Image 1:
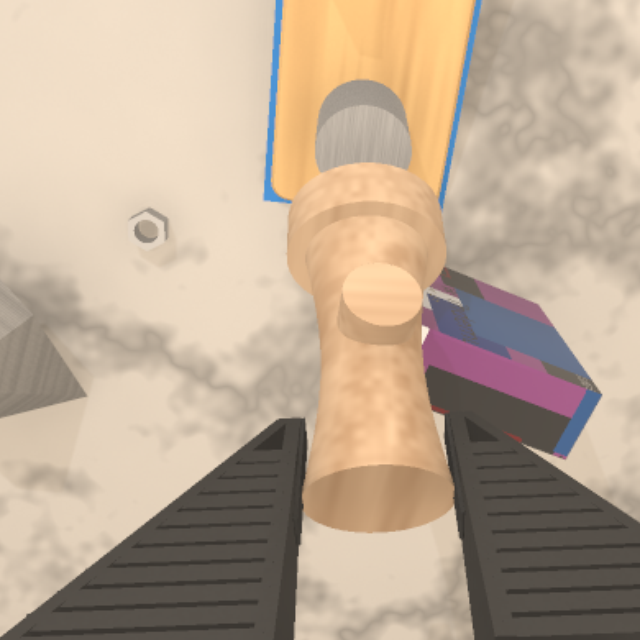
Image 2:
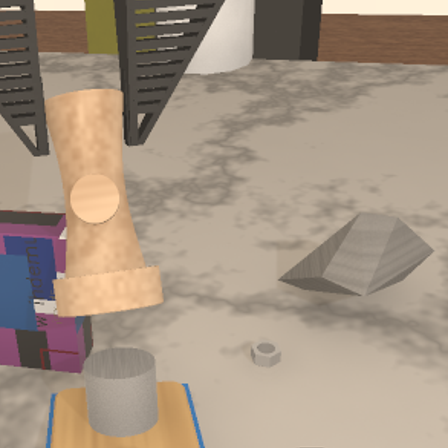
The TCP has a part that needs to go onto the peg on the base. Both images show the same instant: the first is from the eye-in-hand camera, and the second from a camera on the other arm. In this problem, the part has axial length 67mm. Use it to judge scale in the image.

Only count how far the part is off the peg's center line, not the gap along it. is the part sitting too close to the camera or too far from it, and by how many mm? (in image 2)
too far from the camera, 10 mm

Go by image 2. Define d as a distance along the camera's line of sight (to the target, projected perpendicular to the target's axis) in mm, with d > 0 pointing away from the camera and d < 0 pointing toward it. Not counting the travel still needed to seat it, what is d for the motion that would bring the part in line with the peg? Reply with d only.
-10

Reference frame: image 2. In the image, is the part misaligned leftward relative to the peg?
Yes

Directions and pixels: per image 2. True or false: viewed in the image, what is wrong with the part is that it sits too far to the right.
False

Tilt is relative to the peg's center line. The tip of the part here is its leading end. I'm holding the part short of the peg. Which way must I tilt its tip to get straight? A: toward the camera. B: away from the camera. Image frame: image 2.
B

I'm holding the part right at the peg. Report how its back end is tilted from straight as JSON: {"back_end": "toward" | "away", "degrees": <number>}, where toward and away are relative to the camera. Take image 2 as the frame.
{"back_end": "away", "degrees": 18}

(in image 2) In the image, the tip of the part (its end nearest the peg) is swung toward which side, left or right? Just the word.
right

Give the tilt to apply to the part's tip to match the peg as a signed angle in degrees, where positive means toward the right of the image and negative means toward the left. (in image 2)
-3°

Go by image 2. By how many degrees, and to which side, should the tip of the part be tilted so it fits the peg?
3° to the left
